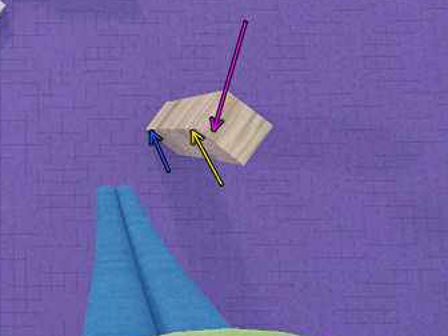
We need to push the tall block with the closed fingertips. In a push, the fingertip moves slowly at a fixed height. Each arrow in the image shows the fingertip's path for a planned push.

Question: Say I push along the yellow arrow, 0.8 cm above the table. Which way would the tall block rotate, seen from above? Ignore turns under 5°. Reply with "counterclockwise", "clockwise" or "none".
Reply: counterclockwise
